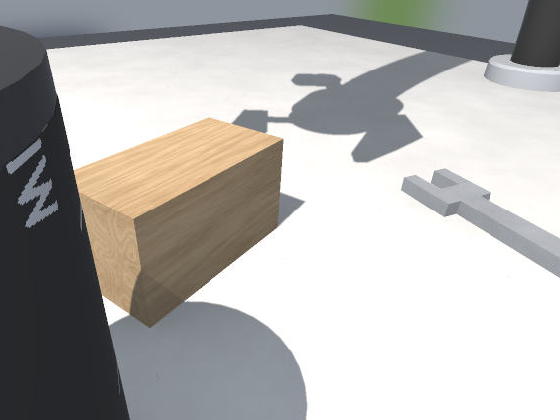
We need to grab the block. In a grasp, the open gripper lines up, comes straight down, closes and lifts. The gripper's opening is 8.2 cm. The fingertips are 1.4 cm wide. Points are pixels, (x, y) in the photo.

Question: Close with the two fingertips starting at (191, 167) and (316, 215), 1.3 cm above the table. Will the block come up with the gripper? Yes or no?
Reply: Yes
